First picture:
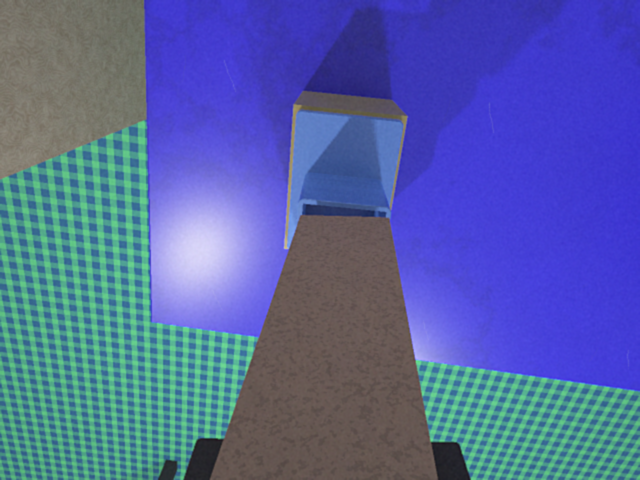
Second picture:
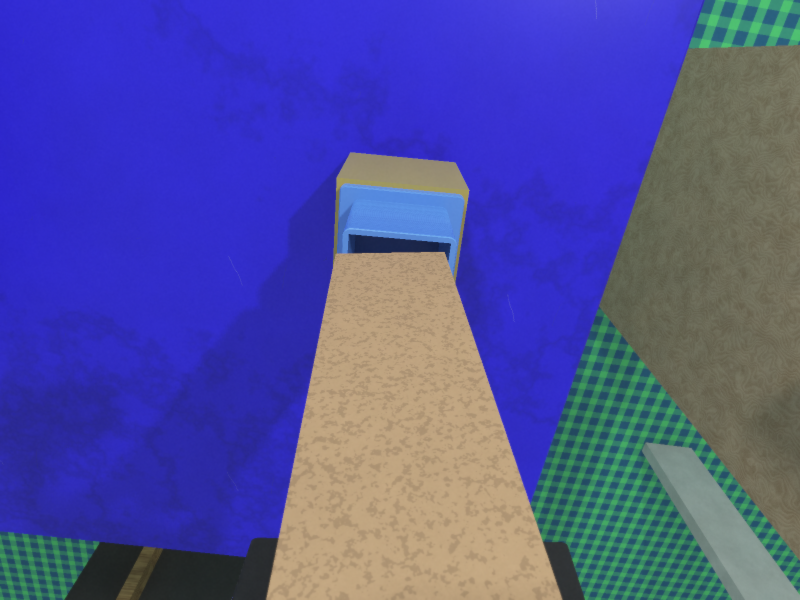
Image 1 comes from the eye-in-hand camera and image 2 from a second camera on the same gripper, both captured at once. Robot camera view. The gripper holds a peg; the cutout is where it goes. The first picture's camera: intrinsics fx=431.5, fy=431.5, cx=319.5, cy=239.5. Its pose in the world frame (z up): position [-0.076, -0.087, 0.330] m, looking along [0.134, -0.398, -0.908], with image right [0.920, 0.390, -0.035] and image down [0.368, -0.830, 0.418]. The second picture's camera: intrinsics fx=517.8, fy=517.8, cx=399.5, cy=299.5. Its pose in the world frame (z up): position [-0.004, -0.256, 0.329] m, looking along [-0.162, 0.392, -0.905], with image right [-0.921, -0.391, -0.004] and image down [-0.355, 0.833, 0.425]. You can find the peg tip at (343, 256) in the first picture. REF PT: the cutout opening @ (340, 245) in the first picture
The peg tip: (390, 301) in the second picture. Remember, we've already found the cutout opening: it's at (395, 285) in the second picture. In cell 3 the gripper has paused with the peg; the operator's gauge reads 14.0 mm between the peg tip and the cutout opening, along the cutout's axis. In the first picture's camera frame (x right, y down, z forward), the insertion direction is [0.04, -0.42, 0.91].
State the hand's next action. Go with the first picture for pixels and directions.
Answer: Tilt the peg's rear end 3° right, pivoting on its tip. Turn it 6° clockwise, as seen from its rear end. Move the peg 1.7 mm left and 0.8 mm away from the camera. Then guide it straight in.
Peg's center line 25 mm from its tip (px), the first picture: (341, 281)
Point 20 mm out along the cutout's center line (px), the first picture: (340, 263)
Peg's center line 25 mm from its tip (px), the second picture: (392, 332)
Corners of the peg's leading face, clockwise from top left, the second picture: (335, 253), (444, 251), (441, 345), (341, 347)
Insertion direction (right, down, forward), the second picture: [0.00, -0.42, 0.91]
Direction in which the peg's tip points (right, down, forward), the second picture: [-0.04, -0.43, 0.90]
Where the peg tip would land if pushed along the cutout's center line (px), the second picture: (391, 287)
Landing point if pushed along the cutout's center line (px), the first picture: (343, 244)
